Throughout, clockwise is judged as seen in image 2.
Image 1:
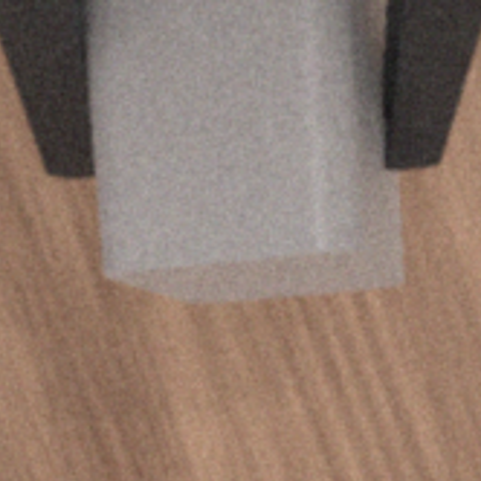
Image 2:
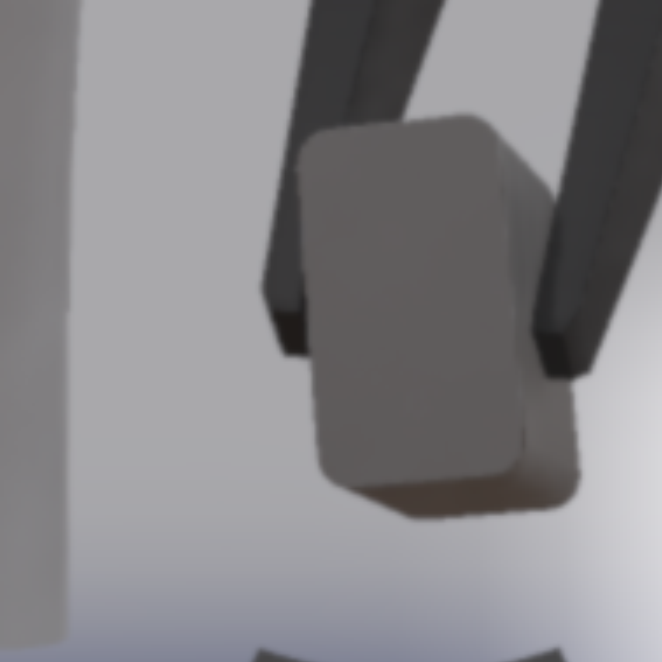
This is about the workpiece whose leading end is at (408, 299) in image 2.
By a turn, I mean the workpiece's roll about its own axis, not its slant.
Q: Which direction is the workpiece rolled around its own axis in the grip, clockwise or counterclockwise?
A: Counterclockwise

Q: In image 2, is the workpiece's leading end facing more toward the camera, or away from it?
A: Toward

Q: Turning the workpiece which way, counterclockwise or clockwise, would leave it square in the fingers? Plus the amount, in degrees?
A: Clockwise, 11 degrees
